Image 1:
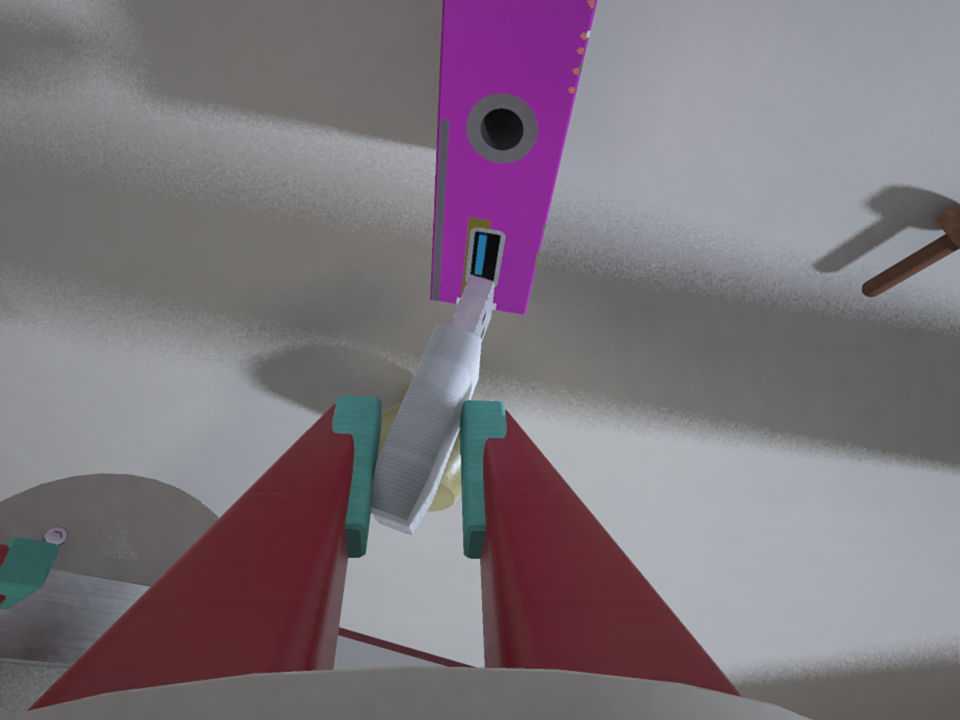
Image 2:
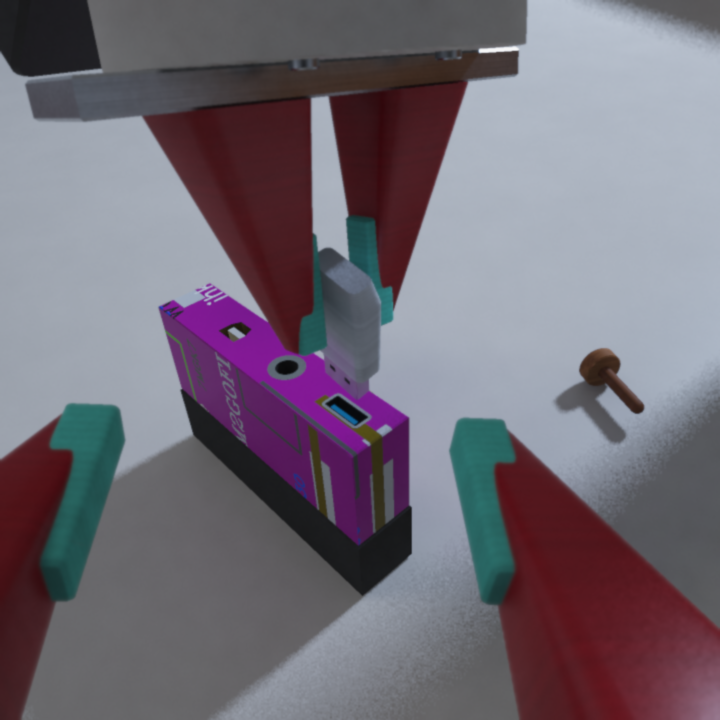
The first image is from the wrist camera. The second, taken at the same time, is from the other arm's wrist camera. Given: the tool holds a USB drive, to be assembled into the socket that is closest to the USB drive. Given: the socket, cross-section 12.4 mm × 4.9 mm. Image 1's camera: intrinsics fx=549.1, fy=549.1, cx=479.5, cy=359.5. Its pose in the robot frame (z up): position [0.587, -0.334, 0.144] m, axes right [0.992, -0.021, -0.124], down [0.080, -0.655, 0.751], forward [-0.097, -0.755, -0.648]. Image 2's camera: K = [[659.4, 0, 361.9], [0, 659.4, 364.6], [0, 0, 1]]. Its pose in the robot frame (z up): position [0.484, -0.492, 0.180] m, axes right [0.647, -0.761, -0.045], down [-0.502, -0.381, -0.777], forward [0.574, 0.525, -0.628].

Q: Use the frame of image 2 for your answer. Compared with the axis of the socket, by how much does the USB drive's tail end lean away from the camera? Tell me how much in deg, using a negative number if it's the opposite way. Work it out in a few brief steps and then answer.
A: Tip at [347, 381]
30 mm back along its center line: [342, 307]
If it were straight, that would be at [339, 280]
The difference has a component of 21.7 px toward the camera
At about 2.44 px/mm, that's 21.7 / 2.44 = 8.9 mm
Its tail end leans asin(8.9 / 30) = 17° that way, so its tip points away from the camera
Answer: -17
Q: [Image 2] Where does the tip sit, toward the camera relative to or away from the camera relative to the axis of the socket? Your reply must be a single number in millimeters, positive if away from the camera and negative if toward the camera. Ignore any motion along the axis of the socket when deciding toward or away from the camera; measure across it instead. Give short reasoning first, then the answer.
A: Image 2: tip at [347, 381], socket at [346, 410]
Image 1: tip at [481, 296], socket at [484, 258]
Let g be the gap along the axis, d the offset away from image 2's camera, and s the offset to the right in image 2
s ≈ 0.8 mm
In image 2 it looks 7.4 mm out along the axis: 0.73 g + 0.68 d = 7.4
In image 1 it looks 6.7 mm out along the axis: 0.63 g - 0.62 d + 0.46 s = 6.7
Solving: g = 10.1 mm, d = 0.0 mm
Answer: 0.0
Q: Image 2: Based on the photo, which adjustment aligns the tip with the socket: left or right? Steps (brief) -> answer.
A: Tip at [347, 381], socket at [346, 410]
Gap along the axis ≈ 10.0 mm
Pushed straight in, it lands at [349, 410]
Its miss has a component of 3.2 px right
Scale that way ≈ 3.77 px/mm
Offset = 3.2 / 3.77 = 0.8 mm
Answer: left
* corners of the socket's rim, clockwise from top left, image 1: [474, 230], [501, 234], [493, 285], [469, 281]
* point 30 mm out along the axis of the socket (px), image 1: [461, 379]
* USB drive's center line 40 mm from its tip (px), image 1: [396, 508]
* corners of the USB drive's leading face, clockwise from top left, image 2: [325, 372], [337, 362], [369, 390], [357, 401]
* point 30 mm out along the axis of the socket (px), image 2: [338, 317]
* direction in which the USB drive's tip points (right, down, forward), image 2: [0.01, 0.56, 0.83]
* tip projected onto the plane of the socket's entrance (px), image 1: [487, 261]
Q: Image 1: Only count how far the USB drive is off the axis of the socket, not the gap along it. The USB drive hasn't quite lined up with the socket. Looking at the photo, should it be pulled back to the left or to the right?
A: It should be pulled back to the left.
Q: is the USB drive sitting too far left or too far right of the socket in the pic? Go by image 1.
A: too far right
